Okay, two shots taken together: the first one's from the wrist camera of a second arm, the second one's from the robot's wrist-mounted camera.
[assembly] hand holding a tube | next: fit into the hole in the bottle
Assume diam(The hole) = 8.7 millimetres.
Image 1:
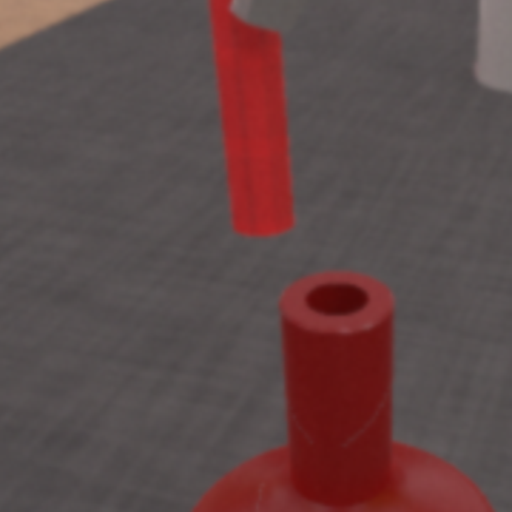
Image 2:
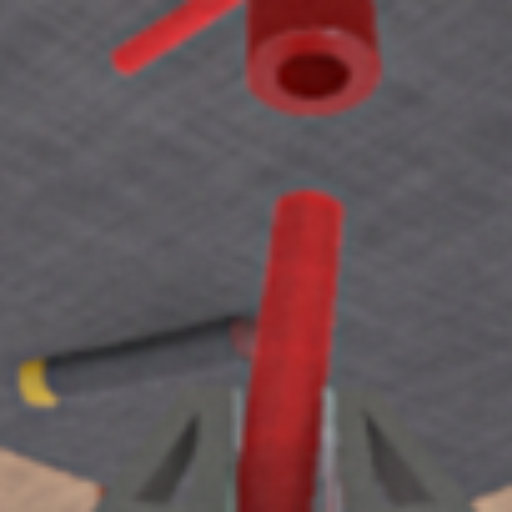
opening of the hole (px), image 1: (337, 298)
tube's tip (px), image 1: (263, 224)
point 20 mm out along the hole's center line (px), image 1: (333, 160)
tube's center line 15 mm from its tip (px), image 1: (252, 103)
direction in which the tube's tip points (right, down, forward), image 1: [0.00, 0.88, 0.47]
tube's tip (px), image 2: (309, 210)
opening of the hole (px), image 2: (313, 76)
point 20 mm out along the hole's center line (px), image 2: (318, 215)
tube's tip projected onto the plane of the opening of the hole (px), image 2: (306, 126)
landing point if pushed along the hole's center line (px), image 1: (269, 312)

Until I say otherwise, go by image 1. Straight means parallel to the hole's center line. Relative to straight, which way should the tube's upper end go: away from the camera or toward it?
Its upper end should go toward the camera.

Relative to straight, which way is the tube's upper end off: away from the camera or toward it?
Its upper end is off away from the camera.

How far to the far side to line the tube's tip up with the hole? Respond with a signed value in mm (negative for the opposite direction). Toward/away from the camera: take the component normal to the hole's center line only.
2.6

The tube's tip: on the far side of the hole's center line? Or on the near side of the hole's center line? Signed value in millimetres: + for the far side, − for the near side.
-2.6
